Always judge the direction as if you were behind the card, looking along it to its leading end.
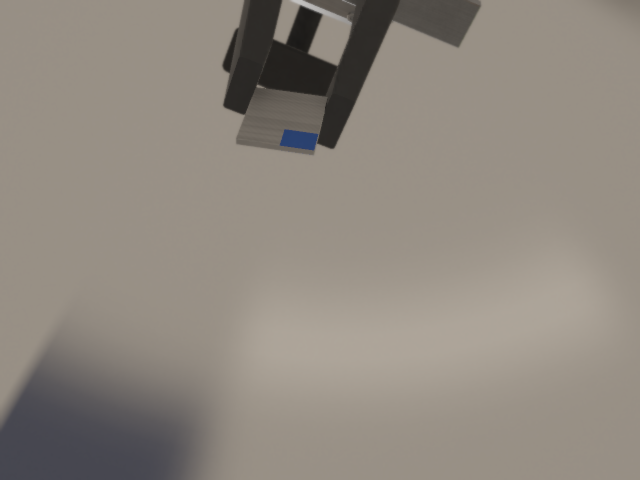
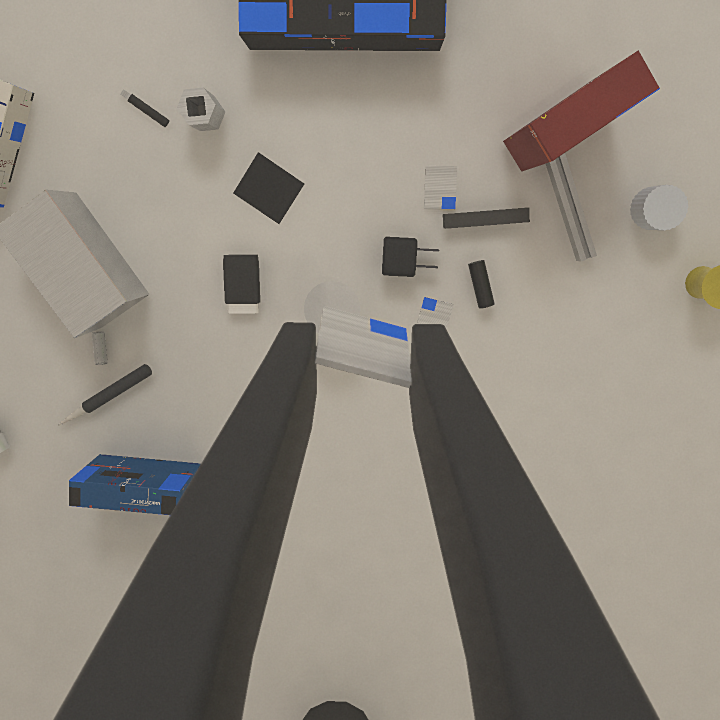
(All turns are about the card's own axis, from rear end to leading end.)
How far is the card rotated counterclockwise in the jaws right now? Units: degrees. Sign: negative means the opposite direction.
-16
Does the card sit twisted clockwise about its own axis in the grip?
yes
